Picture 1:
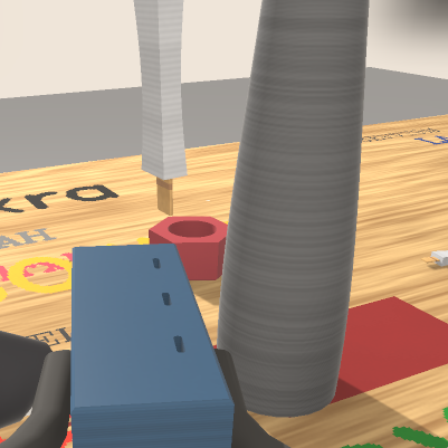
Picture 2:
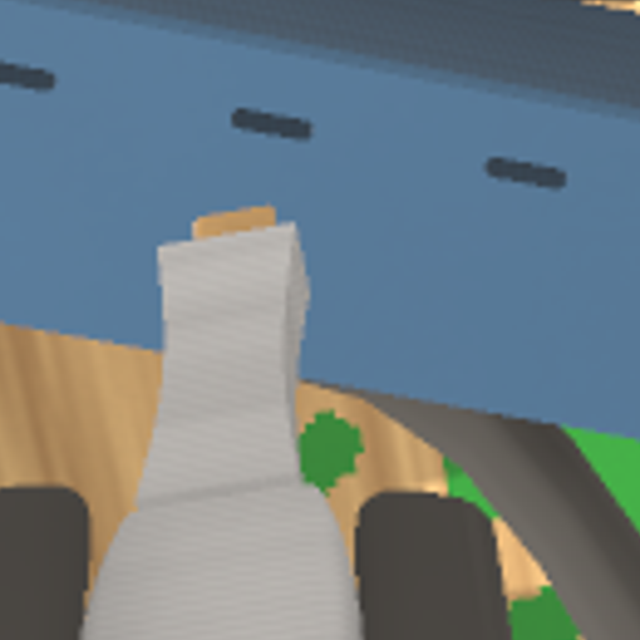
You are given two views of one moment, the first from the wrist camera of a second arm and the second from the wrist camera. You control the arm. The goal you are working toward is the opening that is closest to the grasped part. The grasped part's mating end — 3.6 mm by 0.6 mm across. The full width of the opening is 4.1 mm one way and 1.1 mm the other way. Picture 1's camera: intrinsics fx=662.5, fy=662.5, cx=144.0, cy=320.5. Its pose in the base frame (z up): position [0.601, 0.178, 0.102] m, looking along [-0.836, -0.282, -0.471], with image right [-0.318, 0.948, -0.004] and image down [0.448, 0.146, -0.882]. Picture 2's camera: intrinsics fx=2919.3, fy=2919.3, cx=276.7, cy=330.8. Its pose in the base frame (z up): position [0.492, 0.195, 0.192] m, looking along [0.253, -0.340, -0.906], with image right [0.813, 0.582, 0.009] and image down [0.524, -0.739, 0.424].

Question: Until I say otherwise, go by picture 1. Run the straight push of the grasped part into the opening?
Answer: Not yet. Swing the grasped part's tail end 3 degrees to the right, pivoting on its tip. Twist it 23 degrees clockwise, as seen from its tail end. Shift the grasped part 0.17 cm nearer to the camera. Then push it straight in.
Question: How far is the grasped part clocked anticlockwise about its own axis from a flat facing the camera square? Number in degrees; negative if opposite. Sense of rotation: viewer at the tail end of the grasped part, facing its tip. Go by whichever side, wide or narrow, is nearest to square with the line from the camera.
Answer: +29
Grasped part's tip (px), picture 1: [165, 212]
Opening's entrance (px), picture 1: [166, 298]
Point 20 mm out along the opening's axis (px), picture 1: [169, 153]
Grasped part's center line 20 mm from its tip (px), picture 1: [159, 48]
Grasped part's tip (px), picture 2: [235, 216]
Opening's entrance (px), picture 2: [272, 124]
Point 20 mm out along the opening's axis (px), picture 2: [275, 296]
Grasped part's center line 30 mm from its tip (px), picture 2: [223, 584]
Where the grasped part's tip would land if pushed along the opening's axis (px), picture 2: [236, 120]
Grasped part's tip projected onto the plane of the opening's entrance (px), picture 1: [164, 293]
